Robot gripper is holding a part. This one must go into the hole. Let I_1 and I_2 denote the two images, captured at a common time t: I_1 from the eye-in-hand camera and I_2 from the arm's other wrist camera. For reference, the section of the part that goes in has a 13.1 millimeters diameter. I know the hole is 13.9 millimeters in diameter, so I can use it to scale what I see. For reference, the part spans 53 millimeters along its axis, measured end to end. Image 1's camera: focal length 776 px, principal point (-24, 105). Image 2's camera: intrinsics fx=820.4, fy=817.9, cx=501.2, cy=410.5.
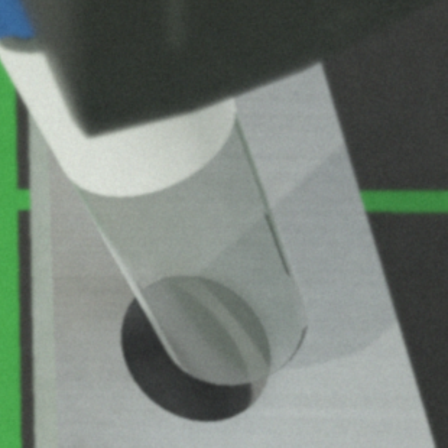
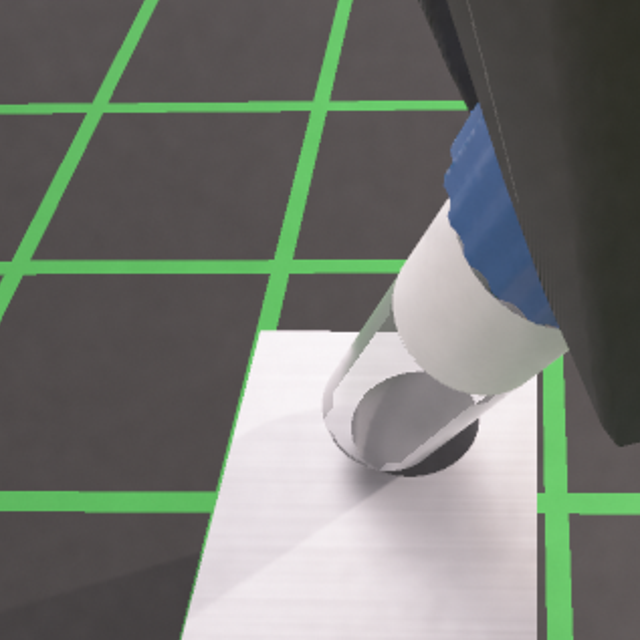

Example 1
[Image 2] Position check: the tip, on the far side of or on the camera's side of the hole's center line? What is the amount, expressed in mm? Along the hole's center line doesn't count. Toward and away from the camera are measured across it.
Camera's side, 0.1 mm
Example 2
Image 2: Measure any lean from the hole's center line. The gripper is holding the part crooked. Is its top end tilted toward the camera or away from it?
toward
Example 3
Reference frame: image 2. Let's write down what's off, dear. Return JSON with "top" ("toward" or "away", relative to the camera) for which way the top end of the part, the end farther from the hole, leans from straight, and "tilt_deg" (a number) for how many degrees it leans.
{"top": "toward", "tilt_deg": 22.2}
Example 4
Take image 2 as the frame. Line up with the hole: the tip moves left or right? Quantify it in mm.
Right, 3.2 mm
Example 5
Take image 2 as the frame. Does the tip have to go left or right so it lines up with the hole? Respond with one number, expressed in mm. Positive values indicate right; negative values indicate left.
3.2
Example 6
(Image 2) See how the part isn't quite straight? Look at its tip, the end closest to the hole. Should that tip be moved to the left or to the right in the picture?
Right
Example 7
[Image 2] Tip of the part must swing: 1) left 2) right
2
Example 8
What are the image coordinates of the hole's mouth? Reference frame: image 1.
(195, 344)
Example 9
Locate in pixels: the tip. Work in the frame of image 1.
(234, 323)
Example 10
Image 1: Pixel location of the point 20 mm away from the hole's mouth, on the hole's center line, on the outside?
(252, 255)
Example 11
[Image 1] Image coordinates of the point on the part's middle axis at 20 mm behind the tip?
(167, 180)
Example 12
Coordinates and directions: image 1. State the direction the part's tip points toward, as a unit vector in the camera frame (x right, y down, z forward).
[0.44, 0.71, 0.55]
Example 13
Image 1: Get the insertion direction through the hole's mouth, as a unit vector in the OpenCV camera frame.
[0.02, 0.58, 0.82]
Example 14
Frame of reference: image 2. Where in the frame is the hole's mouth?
(415, 421)
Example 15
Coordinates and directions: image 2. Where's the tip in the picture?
(382, 412)
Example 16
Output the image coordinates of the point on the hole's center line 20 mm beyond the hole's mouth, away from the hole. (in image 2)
(391, 293)
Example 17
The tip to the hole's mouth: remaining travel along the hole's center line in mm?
3.1 mm
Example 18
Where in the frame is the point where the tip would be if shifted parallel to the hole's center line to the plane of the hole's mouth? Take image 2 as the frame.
(386, 428)
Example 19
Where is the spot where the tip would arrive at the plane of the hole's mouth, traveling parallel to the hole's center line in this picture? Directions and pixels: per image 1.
(226, 335)
